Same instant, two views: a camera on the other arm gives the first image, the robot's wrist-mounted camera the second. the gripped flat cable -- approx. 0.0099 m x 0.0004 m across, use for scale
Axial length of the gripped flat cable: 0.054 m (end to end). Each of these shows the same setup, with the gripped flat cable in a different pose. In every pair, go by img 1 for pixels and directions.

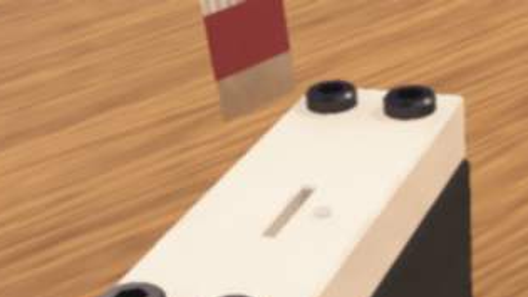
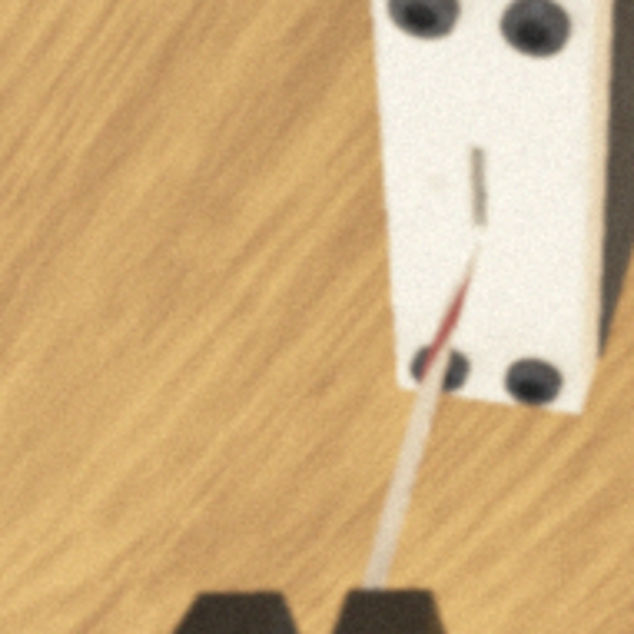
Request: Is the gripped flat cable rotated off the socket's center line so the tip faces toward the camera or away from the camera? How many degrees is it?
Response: toward, 5 degrees
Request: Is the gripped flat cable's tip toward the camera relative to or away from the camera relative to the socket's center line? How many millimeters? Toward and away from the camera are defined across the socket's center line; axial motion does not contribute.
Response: away, 0.8 mm
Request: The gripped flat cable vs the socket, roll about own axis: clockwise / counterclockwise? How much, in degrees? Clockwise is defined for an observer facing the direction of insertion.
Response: clockwise, 20 degrees
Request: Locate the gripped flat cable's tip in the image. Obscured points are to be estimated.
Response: [260, 106]
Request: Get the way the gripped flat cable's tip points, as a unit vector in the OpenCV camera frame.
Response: [0.13, 0.84, 0.54]

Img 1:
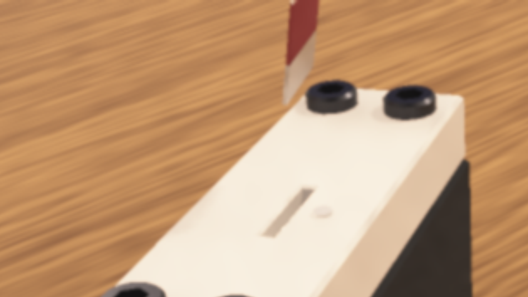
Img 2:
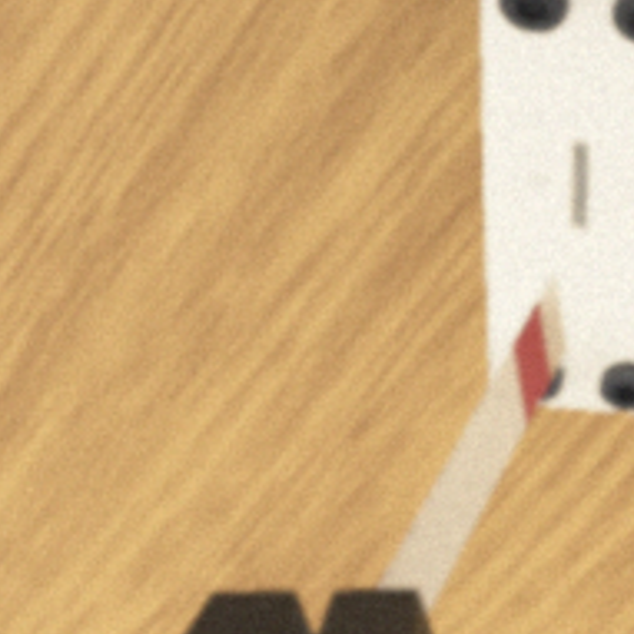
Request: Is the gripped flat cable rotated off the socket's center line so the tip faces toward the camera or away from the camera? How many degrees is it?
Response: away, 4 degrees
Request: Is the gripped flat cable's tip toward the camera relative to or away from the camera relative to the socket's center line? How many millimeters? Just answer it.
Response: away, 5.4 mm
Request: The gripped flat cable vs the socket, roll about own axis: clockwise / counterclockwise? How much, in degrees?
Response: counterclockwise, 7 degrees
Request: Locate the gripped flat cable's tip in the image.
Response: [298, 84]
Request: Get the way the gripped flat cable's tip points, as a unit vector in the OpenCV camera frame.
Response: [-0.10, 0.76, 0.64]

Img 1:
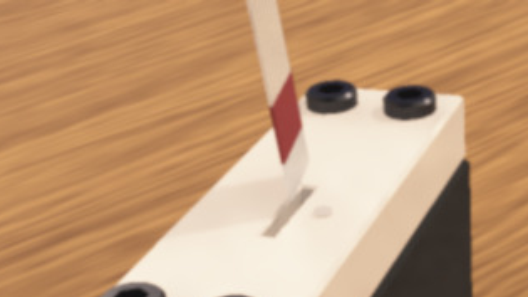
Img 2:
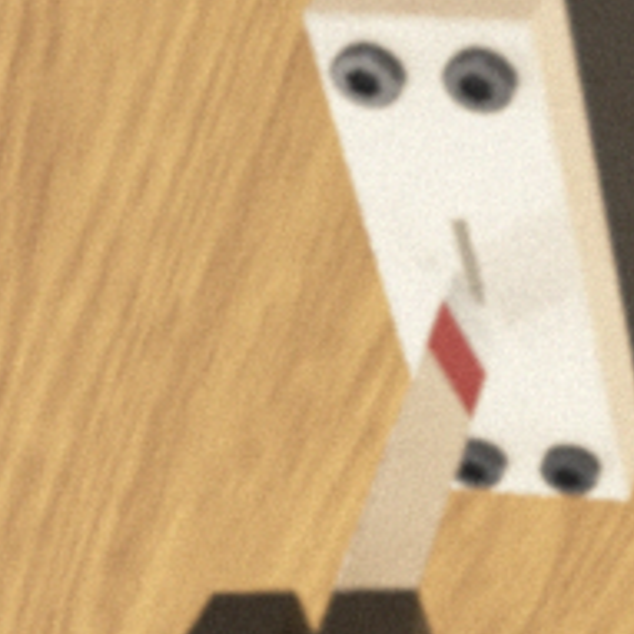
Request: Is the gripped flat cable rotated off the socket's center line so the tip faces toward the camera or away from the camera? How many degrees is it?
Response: toward, 3 degrees
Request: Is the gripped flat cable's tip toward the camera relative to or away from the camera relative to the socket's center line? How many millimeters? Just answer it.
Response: away, 3.9 mm
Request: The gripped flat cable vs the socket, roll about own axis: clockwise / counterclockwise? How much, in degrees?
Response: counterclockwise, 13 degrees
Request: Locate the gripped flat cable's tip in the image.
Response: [300, 180]
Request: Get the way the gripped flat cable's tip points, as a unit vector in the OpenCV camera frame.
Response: [0.18, 0.81, 0.56]
